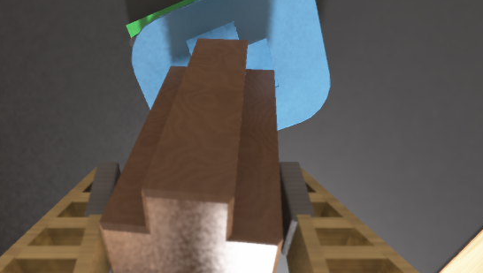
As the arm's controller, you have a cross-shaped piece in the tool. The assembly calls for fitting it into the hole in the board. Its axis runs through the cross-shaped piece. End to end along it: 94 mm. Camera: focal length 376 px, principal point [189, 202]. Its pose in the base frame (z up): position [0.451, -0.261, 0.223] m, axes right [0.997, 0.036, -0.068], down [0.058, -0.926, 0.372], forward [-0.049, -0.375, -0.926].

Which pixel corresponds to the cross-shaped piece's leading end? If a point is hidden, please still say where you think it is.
[221, 89]
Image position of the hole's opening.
[225, 80]
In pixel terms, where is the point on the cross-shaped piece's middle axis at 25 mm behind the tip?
[215, 118]
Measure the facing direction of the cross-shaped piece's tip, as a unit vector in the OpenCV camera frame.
[0.14, -0.66, 0.73]
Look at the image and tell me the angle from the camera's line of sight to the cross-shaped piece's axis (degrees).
25°
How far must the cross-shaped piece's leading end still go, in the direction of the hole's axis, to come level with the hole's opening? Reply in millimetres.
Hard to tell when looking along the axis: roughly 3 to 22 mm. A side view would help.
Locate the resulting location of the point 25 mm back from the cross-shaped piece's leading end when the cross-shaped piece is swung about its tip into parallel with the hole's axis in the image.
[224, 104]
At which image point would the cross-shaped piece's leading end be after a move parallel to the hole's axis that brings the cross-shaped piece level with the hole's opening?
[219, 82]
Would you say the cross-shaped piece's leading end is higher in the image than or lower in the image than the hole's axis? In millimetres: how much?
lower, 0.6 mm
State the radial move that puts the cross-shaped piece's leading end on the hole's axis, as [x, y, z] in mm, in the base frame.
[2.8, 0.7, -0.1]
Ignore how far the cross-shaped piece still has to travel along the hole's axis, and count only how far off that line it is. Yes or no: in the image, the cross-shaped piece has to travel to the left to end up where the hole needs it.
No
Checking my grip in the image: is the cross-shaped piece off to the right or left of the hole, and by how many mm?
Left, 2.8 mm
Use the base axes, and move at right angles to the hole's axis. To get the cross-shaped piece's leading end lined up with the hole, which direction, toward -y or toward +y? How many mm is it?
+y, 0.7 mm
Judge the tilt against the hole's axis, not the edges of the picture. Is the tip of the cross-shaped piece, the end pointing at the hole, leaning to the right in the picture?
Yes
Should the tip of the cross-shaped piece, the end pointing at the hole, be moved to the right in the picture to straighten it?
No
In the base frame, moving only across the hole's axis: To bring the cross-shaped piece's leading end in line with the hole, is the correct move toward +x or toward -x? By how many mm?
+x, 2.8 mm
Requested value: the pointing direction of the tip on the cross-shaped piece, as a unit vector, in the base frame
[0.07, 0.34, -0.94]
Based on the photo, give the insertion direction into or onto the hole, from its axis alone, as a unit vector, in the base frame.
[-0.05, 0.12, -0.99]
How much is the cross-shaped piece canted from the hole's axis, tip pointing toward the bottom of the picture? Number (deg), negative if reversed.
-13
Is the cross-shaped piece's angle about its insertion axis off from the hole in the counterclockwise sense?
No.
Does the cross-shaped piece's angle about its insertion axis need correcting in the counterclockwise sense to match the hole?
Yes.
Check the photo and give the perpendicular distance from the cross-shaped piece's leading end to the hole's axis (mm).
2.8 mm
